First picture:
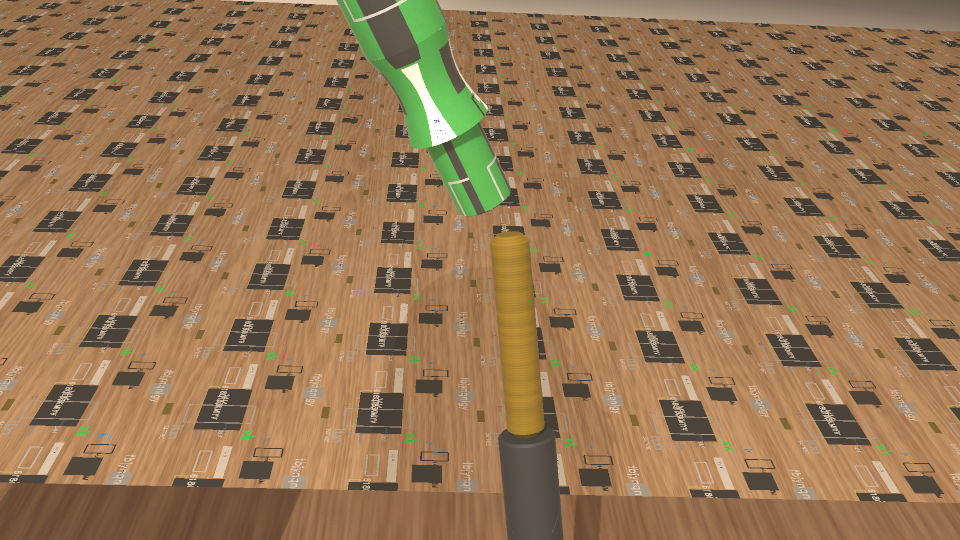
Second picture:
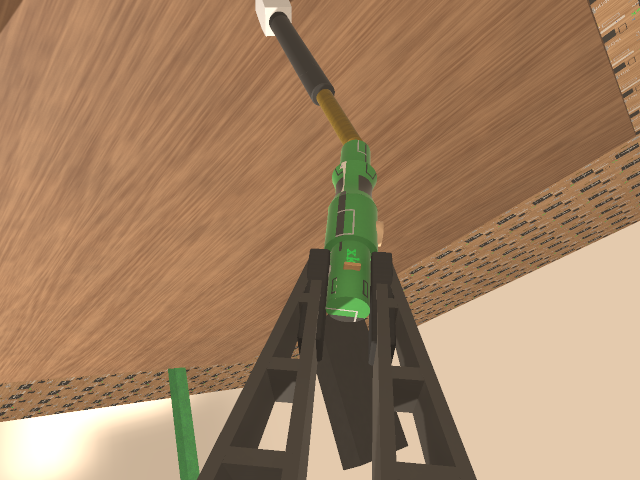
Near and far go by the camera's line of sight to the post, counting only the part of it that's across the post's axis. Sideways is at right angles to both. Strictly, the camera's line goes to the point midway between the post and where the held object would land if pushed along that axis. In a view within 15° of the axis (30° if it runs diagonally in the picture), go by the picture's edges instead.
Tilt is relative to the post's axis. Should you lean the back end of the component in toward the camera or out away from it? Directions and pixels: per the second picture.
away

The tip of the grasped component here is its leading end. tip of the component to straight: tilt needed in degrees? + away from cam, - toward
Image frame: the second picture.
-14°

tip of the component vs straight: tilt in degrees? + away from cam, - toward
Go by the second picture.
+14°

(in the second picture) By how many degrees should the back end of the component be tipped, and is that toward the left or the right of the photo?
18°, toward the right.

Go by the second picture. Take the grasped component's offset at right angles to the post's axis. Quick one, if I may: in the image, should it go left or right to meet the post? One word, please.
right

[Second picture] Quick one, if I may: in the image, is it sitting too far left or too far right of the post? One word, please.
left

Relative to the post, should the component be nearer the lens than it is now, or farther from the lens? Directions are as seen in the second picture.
Farther

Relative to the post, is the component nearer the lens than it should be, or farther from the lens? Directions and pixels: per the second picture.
Nearer
